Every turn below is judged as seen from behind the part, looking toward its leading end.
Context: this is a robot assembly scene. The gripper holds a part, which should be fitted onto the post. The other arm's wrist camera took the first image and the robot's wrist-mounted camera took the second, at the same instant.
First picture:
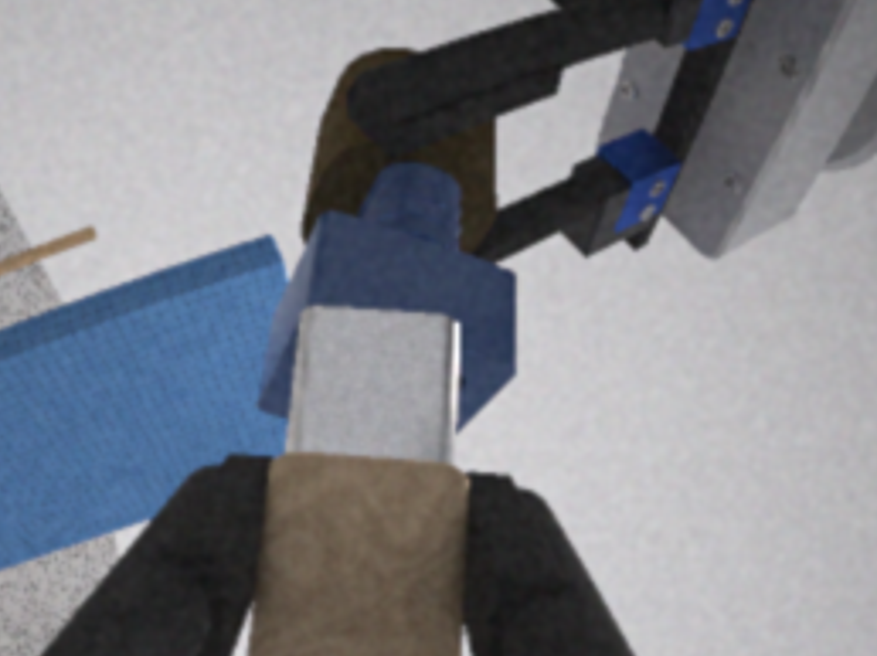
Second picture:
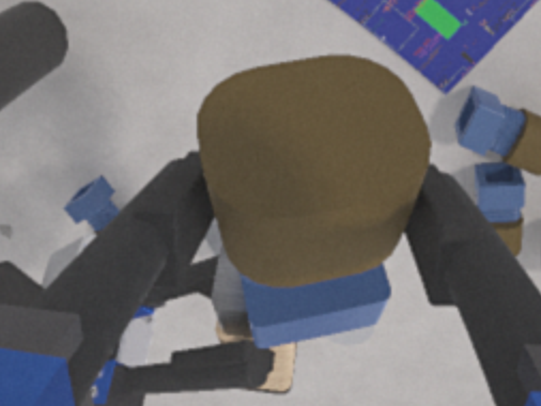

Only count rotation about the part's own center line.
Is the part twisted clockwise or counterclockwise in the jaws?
Counterclockwise
